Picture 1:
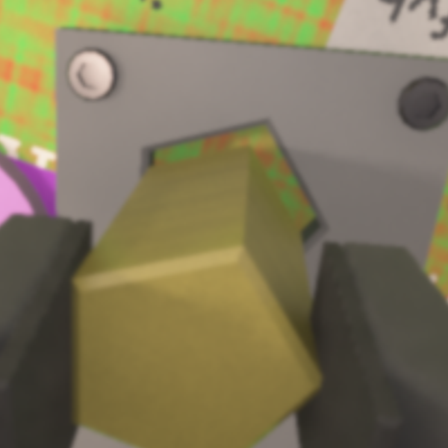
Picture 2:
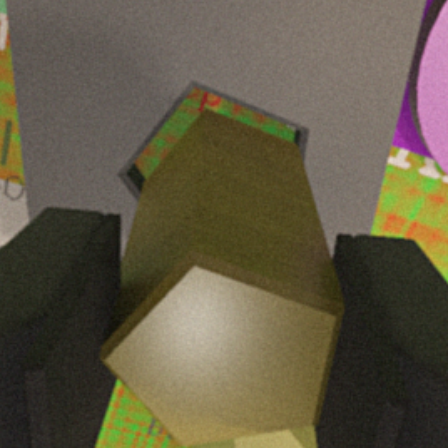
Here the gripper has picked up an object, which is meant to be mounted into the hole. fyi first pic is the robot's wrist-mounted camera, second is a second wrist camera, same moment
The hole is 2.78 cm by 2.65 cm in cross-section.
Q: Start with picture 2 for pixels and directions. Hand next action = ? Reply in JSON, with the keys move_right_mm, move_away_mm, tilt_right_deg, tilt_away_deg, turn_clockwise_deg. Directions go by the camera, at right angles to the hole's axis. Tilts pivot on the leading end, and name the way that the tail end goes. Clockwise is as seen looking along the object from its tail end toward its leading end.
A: {"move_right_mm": -1.1, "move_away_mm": 0.1, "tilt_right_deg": 0, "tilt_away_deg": 0, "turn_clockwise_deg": 0}
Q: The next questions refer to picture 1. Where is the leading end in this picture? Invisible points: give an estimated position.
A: (215, 221)
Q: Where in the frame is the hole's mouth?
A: (223, 218)
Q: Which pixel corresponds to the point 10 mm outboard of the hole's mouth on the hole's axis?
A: (219, 239)
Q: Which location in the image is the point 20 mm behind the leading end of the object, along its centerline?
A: (204, 271)
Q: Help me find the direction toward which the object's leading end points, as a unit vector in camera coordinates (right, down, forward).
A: [0.11, -0.42, 0.90]
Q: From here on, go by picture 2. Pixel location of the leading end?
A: (225, 184)
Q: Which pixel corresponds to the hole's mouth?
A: (218, 181)
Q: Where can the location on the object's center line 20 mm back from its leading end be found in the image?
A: (225, 246)
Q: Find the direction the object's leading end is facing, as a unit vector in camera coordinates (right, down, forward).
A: [0.03, -0.55, 0.84]
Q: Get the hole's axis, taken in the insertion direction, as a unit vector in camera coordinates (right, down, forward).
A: [0.03, -0.55, 0.84]
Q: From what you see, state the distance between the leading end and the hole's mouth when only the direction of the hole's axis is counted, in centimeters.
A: 0.14 cm
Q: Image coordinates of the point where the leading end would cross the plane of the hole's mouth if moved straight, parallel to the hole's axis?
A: (225, 181)
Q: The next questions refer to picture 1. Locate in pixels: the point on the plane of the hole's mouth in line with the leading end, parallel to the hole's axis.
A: (215, 218)
